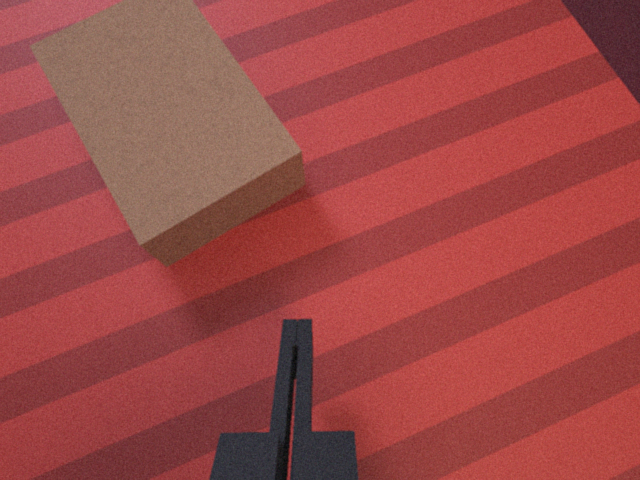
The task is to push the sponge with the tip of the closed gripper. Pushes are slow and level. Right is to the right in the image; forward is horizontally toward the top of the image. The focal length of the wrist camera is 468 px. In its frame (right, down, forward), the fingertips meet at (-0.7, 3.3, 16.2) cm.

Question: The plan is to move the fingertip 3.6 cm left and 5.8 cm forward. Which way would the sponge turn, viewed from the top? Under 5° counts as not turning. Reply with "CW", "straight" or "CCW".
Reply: straight

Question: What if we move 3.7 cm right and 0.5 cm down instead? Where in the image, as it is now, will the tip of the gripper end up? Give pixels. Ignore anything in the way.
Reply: (402, 337)
